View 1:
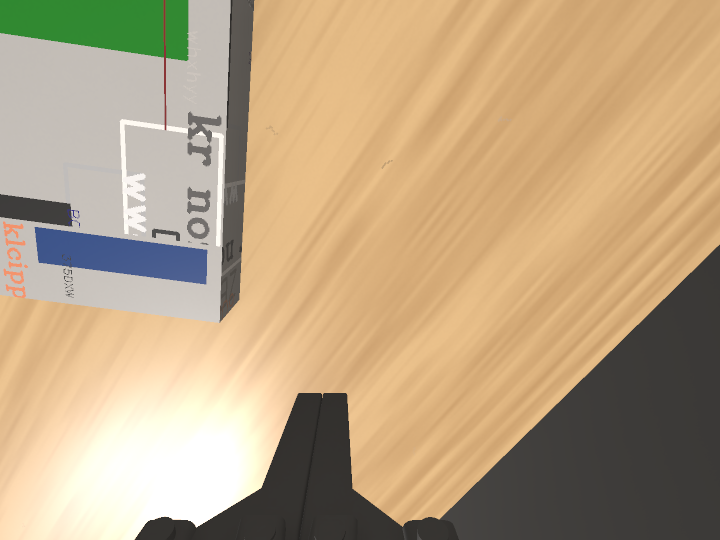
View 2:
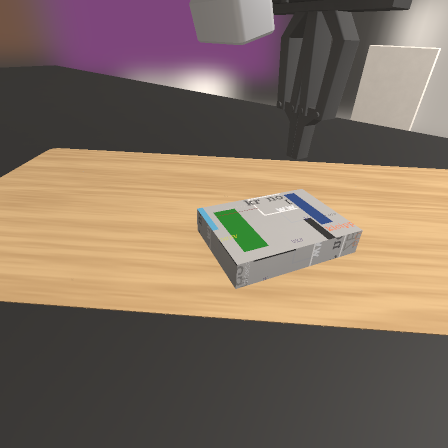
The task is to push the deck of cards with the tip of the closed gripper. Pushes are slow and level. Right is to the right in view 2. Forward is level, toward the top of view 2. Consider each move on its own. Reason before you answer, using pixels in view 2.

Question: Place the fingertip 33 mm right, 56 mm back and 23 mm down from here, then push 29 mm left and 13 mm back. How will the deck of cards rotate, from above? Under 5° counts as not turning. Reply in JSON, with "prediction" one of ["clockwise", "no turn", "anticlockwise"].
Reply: Center of mass: (274, 230)
Path: (351, 213) to (317, 221)
Looking along the push, its line passes 2 mm left of the center of mass.
That leaves almost no lever to turn it.
Answer: {"prediction": "no turn"}

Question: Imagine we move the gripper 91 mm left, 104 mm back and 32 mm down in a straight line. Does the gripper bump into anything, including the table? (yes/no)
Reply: Path of the gripper's tip: (296, 156) to (175, 261)
Height above the table: 31 mm to -1 mm
After 61 mm, a finger hits the deck of cards at (251, 198).
Answer: yes

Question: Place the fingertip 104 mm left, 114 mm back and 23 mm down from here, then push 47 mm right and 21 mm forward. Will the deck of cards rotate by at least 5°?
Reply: Center of mass: (274, 230)
Path: (149, 260) to (231, 240)
Looking along the push, its line passes 1 mm left of the center of mass.
That leaves almost no lever to turn it.
Answer: No
